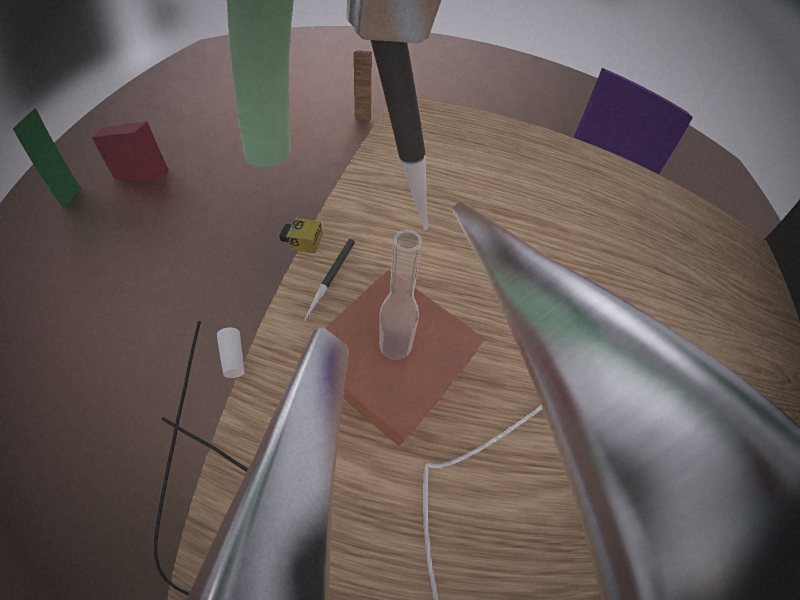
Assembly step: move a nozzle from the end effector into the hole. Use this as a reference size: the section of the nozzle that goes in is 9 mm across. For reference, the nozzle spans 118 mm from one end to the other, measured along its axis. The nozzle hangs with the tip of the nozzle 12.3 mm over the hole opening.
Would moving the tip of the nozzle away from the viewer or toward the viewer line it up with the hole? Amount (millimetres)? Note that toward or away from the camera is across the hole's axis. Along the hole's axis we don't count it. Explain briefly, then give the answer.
Bottom at (425, 228), hole at (407, 240)
Gap along the axis ≈ 12.3 mm
Pushed straight in, it lands at (422, 246)
Its miss has a component of 3.5 px toward the viewer
Scale that way ≈ 1.53 px/mm
Offset = 3.5 / 1.53 = 2.3 mm
So: 2.3 mm away

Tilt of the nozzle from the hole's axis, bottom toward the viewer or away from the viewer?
away

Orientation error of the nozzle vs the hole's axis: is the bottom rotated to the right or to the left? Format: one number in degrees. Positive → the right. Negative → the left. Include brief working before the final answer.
Bottom at (425, 228)
50 mm back along its center line: (410, 145)
If it were straight, that would be at (441, 133)
The difference has a component of 29.0 px to the left
At about 2.92 px/mm, that's 29.0 / 2.92 = 9.9 mm
Its rear end leans asin(9.9 / 50) = 11° that way, so its bottom points to the right
So: 11

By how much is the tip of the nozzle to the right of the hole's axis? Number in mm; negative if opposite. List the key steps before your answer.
Bottom at (425, 228), hole at (407, 240)
Gap along the axis ≈ 12.3 mm
Pushed straight in, it lands at (422, 246)
Its miss has a component of 15.3 px to the right
Scale that way ≈ 2.06 px/mm
Offset = 15.3 / 2.06 = 7.4 mm
So: 7.4

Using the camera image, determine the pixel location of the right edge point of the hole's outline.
(418, 241)

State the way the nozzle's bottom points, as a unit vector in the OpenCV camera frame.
[0.16, 0.39, 0.91]

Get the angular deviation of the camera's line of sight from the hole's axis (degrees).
42

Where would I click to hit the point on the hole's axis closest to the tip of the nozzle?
(409, 222)
